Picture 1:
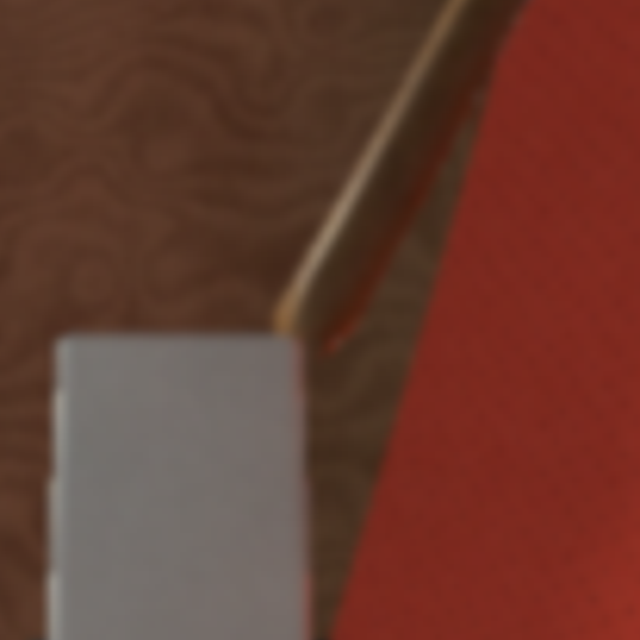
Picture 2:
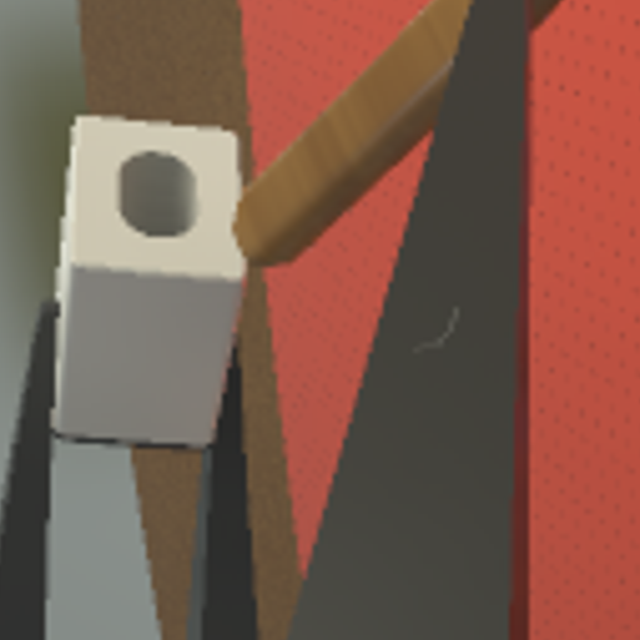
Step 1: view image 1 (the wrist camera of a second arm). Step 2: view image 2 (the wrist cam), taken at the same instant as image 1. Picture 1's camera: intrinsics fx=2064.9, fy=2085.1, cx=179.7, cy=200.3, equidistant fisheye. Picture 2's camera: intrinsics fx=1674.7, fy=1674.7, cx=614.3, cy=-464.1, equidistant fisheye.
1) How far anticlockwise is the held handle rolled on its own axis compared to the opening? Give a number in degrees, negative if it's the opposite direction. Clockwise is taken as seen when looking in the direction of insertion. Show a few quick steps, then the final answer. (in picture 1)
Across its leading end, its midline runs from (281, 337) to (317, 360)
Matched to the opening, that would run from (280, 340) to (318, 357)
So it's rolled about 19° anticlockwise
=> 19

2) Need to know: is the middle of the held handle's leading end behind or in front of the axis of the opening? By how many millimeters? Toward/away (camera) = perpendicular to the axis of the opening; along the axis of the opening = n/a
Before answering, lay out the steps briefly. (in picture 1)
Picture 1: leading end at (299, 348), opening at (180, 407)
Picture 2: leading end at (248, 244), opening at (158, 194)
Let g be the gap along the axis, d the offset away from picture 1's camera, and s the offset to the right in picture 1
s ≈ 11.1 mm
In picture 1 it looks 5.2 mm out along the axis: 0.87 g - 0.5 d + 0.02 s = 5.2
In picture 2 it looks -4.2 mm out along the axis: 0.69 g + 0.72 d + 0.07 s = -4.2
Solving: g = 1.1 mm, d = -8.0 mm
=> In front, 8.0 mm

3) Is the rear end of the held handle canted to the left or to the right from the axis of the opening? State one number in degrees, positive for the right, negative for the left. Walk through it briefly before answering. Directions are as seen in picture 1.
Leading end at (299, 348)
30 mm back along its center line: (428, 115)
If it were straight, that would be at (289, 86)
The difference has a component of 137.1 px to the right
At about 10.1 px/mm, that's 137.1 / 10.1 = 13.6 mm
Its rear end leans asin(13.6 / 30) = 27° that way, so its leading end points to the left
=> 27
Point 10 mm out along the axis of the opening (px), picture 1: (180, 316)
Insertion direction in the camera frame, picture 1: [0.00, 0.82, -0.58]
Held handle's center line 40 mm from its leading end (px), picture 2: (456, 42)
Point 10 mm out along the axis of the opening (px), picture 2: (166, 138)
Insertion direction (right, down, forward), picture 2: [-0.27, 0.89, 0.36]
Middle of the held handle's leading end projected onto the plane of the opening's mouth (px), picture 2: (247, 251)
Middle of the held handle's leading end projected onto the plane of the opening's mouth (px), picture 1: (299, 360)

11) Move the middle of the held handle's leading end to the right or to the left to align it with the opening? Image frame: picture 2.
Left

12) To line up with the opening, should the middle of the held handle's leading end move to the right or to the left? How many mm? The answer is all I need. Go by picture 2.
Left, 12.1 mm
